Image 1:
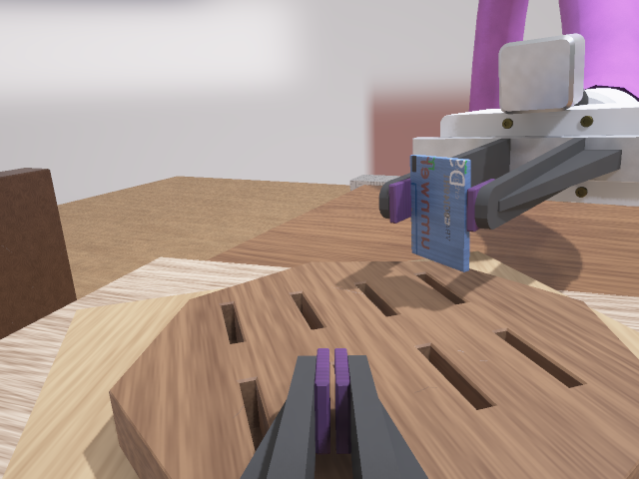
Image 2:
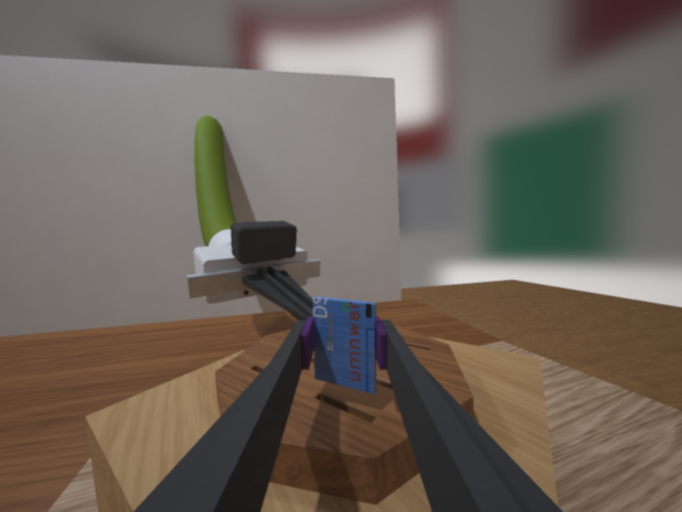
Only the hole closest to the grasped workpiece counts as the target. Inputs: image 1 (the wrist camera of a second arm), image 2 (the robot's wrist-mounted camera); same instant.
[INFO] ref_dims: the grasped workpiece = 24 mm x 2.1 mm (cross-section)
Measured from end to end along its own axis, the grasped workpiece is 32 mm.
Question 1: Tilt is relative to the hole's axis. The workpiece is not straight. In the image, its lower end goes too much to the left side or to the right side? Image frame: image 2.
left
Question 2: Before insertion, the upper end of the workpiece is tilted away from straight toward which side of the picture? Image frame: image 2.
Right
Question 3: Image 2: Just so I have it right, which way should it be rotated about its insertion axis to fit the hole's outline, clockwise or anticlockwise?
Clockwise
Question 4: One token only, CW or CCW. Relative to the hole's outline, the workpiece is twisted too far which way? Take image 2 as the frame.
CCW
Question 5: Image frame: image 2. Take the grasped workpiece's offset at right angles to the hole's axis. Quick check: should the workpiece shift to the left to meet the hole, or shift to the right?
It should shift to the left.
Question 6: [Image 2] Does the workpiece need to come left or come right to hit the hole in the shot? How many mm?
Left, 0.7 mm
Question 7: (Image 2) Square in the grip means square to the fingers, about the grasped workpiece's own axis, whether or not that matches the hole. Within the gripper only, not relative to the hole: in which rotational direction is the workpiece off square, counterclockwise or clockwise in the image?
Clockwise
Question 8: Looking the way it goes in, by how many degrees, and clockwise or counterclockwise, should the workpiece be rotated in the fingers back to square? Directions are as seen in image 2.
It should be rotated 24° counterclockwise back to square.
